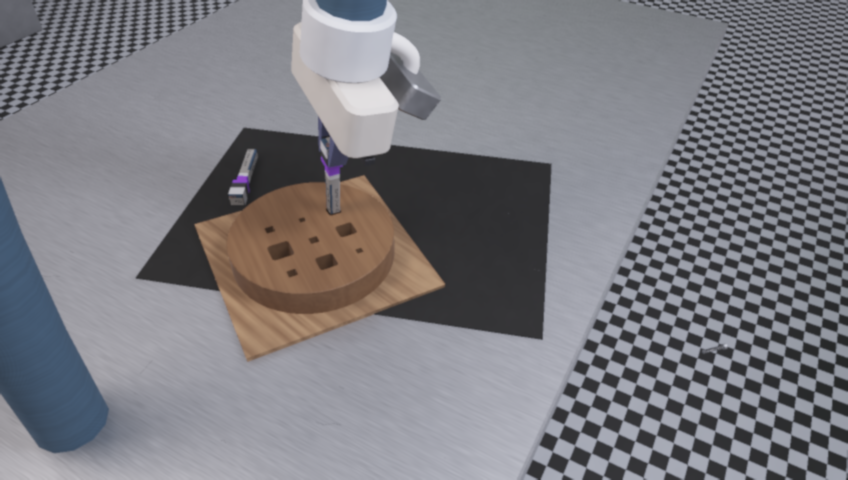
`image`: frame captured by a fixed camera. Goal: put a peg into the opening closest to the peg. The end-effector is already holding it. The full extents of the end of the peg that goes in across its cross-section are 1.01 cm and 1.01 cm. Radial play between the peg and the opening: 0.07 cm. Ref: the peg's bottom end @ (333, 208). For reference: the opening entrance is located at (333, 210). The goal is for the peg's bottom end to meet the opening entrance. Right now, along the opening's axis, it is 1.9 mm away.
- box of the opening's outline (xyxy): [325, 205, 341, 215]
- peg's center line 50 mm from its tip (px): (332, 169)
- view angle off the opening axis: 50.4 deg
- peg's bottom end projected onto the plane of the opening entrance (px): (333, 210)
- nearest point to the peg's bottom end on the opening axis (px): (333, 208)
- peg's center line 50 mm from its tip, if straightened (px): (329, 164)
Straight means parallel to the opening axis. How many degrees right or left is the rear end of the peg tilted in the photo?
2.8° right.
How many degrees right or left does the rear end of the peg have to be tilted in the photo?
2.8° left.
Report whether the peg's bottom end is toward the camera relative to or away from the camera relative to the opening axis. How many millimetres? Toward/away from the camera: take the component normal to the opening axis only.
0 mm
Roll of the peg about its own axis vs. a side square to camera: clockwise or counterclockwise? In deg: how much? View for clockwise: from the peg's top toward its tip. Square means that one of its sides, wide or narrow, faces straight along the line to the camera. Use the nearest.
Unclear from this view: somewhere between 2.0 deg clockwise and 32.0 deg counterclockwise. I'd look again from closer, or from another side.
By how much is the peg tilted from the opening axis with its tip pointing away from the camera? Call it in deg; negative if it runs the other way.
7.1
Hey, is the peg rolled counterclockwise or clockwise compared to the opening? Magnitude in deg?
Hard to tell from this view: probably between 20.0 deg clockwise and 14.0 deg counterclockwise. I'd look again from closer, or from another side.
